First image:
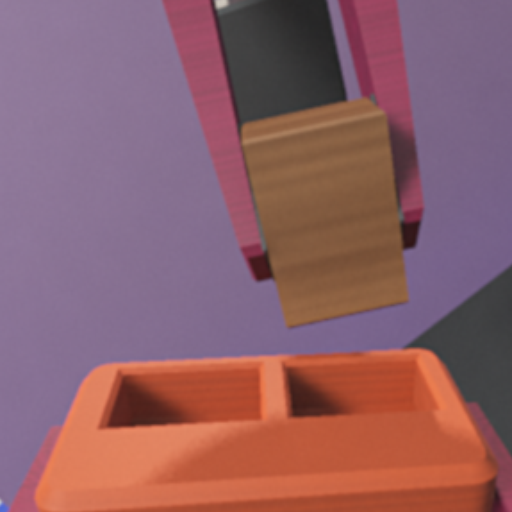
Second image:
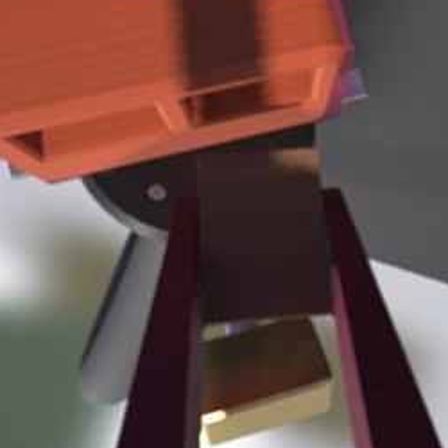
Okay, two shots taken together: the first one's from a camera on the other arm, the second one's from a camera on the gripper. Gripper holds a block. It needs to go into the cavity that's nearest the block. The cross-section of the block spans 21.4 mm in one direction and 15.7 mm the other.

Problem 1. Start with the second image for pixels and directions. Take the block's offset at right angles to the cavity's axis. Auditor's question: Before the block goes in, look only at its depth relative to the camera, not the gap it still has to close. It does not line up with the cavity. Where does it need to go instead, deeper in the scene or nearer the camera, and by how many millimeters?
Deeper in the scene, 7 mm
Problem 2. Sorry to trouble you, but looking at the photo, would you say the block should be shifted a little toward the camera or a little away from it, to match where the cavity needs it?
away
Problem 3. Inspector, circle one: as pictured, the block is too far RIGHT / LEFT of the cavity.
Left
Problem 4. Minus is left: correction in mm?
2 mm
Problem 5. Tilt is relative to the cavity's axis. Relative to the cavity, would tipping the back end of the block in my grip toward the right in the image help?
Yes
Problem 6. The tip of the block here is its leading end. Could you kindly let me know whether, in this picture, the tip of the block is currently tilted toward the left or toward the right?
The tip is tilted toward the right.
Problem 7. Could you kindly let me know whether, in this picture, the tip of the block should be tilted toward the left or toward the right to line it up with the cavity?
The tip should be tilted toward the left.
